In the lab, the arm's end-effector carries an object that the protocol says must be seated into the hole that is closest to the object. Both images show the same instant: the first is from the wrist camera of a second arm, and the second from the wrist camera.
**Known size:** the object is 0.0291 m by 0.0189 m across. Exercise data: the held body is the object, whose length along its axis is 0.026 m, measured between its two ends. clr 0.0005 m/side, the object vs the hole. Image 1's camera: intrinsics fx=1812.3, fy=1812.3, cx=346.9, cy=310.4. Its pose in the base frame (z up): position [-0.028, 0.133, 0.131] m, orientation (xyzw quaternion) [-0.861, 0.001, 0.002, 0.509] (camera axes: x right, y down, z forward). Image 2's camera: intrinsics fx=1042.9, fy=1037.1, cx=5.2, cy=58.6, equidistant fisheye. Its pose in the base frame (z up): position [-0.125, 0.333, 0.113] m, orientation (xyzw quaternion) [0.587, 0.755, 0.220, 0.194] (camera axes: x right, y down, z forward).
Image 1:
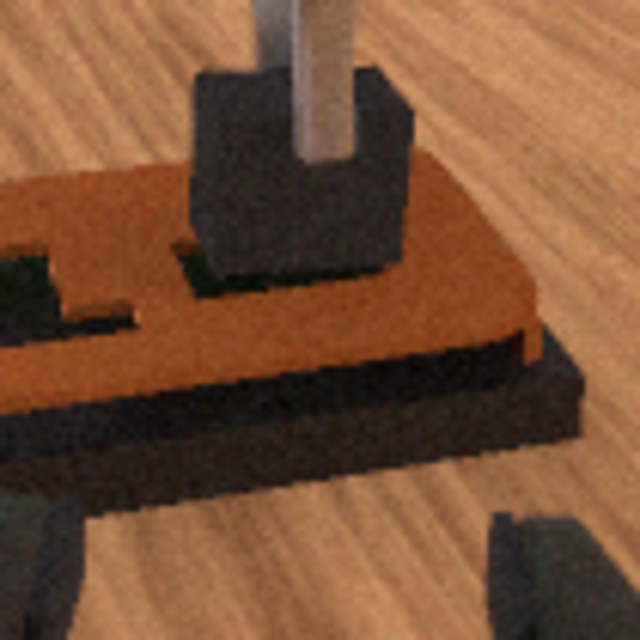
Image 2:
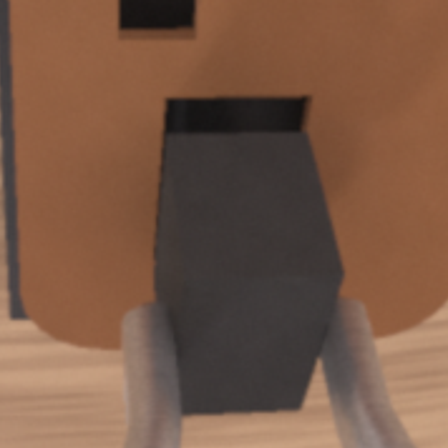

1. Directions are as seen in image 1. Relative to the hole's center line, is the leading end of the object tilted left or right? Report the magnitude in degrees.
4° left
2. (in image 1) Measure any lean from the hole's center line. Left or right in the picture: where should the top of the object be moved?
Left
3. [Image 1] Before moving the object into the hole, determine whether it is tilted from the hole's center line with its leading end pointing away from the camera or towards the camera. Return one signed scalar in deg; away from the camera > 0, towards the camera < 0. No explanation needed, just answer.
-1
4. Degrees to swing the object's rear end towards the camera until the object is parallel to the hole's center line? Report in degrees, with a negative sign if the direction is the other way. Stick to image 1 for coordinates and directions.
+1
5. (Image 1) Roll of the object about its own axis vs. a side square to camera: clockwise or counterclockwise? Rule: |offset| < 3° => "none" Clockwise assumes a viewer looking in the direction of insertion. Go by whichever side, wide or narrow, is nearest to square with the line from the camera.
Counterclockwise
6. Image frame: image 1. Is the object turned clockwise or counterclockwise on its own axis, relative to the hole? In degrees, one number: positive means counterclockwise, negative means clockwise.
0
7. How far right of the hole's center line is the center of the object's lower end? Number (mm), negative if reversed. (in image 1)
+2
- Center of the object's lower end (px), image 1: [293, 245]
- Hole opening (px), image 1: [277, 258]
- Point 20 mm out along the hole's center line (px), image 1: [274, 139]
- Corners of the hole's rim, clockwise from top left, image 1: [169, 243], [353, 219], [389, 274], [194, 300]
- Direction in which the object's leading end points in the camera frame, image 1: [-0.07, 0.88, 0.46]
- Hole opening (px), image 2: [229, 183]
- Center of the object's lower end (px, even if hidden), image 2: [225, 206]
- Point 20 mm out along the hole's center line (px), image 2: [249, 285]
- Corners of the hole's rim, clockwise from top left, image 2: [165, 97], [312, 95], [283, 256], [153, 260]
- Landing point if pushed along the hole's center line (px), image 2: [223, 196]
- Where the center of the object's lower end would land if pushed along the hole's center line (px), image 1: [293, 258]
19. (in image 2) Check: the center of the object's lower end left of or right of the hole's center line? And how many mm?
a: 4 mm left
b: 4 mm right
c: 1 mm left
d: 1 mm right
c
